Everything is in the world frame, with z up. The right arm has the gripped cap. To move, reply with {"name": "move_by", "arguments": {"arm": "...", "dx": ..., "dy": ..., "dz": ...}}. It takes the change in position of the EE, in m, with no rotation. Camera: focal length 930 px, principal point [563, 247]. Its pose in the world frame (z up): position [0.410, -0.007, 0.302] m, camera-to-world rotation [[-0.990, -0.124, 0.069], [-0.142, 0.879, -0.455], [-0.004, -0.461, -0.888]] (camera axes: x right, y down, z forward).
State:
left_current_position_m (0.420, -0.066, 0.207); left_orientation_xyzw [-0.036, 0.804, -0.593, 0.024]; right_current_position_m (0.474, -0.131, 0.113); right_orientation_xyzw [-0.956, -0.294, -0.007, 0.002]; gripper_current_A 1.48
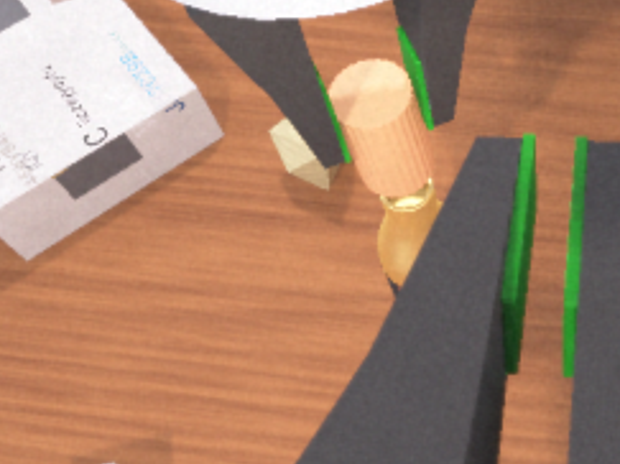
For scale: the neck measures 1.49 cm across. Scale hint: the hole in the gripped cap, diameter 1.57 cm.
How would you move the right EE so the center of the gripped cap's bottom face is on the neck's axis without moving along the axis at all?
{"name": "move_by", "arguments": {"arm": "right", "dx": 0.000, "dy": 0.000, "dz": 0.000}}

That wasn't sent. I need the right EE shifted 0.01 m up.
{"name": "move_by", "arguments": {"arm": "right", "dx": 0.000, "dy": 0.000, "dz": 0.010}}

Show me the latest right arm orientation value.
[-0.956, -0.294, -0.007, 0.002]
